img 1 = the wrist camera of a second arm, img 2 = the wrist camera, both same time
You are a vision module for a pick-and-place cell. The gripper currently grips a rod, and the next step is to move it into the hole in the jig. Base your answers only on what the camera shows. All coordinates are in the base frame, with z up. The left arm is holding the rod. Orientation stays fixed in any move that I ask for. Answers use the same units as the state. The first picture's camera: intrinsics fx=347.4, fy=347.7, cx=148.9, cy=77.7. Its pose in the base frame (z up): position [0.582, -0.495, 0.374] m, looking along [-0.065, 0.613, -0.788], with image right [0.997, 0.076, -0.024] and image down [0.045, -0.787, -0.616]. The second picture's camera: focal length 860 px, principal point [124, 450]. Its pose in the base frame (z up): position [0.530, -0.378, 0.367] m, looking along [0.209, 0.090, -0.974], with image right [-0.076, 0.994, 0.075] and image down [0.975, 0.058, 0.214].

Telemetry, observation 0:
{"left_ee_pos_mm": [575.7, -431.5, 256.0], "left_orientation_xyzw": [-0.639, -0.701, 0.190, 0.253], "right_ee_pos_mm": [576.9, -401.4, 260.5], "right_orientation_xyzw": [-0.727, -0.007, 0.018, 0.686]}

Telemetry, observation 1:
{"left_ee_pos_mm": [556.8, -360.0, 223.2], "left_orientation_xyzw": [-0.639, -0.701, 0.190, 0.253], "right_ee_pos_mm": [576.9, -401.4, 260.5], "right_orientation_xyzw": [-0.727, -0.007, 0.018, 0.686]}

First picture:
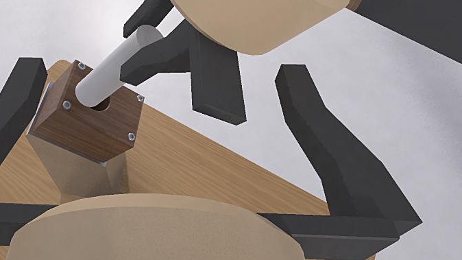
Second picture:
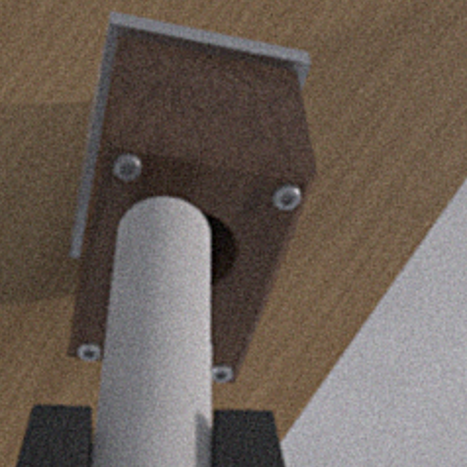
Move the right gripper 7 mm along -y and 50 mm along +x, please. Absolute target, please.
[626.9, -408.4, 260.5]
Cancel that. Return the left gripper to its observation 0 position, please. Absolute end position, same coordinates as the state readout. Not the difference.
[575.7, -431.5, 256.0]
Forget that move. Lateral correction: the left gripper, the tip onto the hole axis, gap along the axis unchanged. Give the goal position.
[566.4, -352.3, 216.6]
